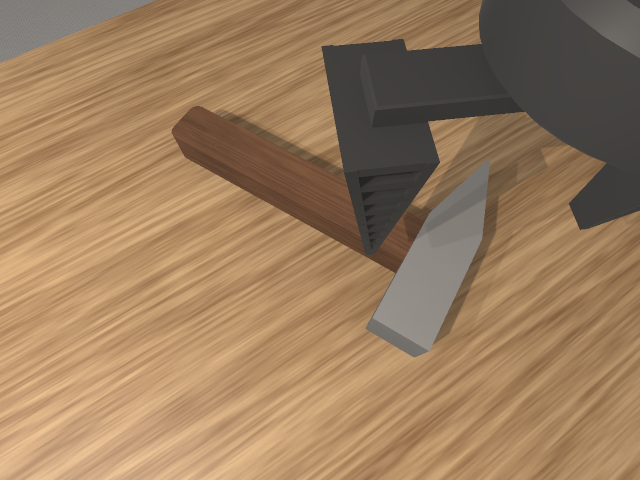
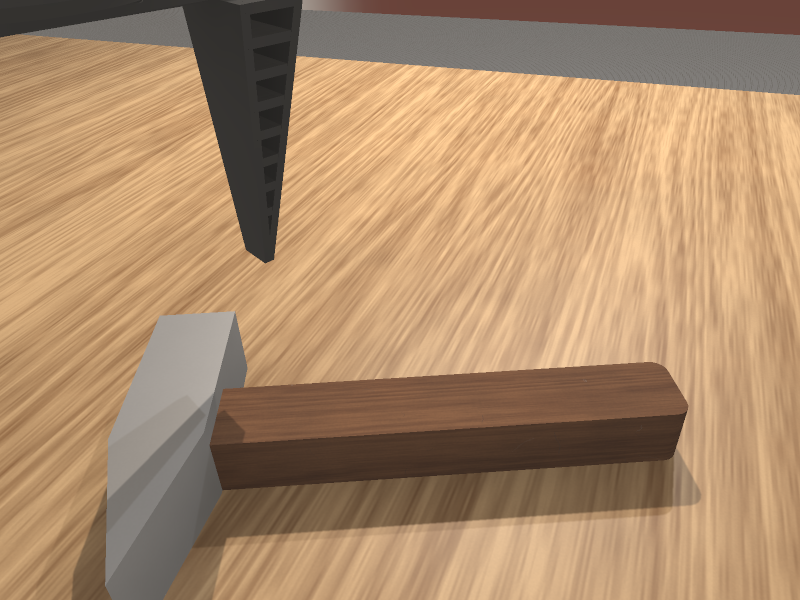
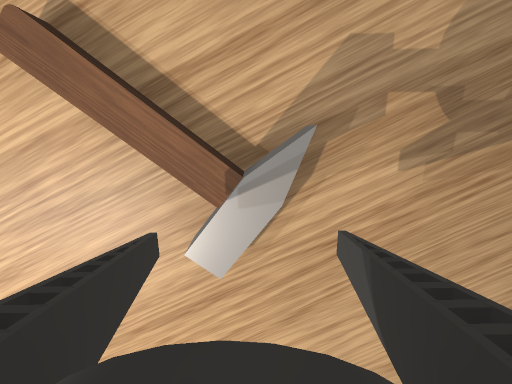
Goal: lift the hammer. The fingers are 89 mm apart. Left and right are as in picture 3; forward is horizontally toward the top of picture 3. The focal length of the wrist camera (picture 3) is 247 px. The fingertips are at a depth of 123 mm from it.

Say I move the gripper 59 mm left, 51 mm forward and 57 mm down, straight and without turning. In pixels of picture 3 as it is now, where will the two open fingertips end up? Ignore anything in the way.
(95, 135) and (228, 134)

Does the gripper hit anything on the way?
Yes

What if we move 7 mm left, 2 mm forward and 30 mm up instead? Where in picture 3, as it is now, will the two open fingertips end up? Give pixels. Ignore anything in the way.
(109, 275) and (343, 272)

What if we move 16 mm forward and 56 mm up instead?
(71, 286) and (413, 282)

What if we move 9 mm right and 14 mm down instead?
(183, 232) and (345, 231)

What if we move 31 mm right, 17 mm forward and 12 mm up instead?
(216, 220) and (421, 218)
